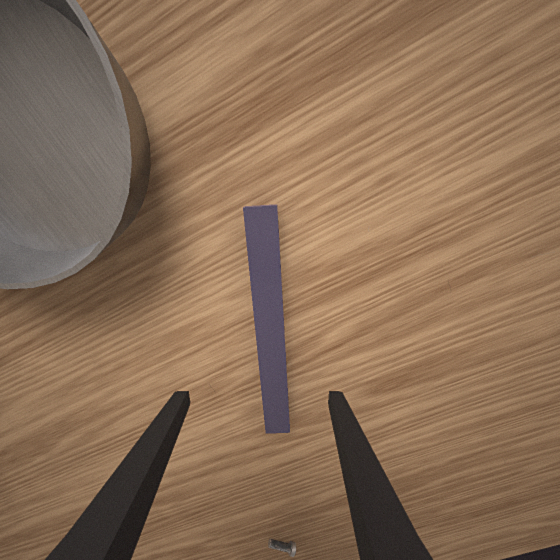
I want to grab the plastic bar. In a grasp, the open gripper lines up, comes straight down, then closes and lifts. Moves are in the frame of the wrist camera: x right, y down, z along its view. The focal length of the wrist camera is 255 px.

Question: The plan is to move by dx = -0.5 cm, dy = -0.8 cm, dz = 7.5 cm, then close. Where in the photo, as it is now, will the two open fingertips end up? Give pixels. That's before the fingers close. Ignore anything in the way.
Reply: (217, 343) and (304, 343)

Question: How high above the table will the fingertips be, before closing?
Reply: 0.6 cm

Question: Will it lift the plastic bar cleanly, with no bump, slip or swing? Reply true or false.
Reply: true

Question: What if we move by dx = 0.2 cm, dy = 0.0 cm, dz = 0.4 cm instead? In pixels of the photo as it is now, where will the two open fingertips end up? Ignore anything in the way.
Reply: (195, 392) and (330, 393)

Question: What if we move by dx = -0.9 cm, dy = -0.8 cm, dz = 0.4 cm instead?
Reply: (175, 376) and (309, 376)

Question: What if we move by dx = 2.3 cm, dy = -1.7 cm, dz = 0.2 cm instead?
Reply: (235, 360) and (372, 360)
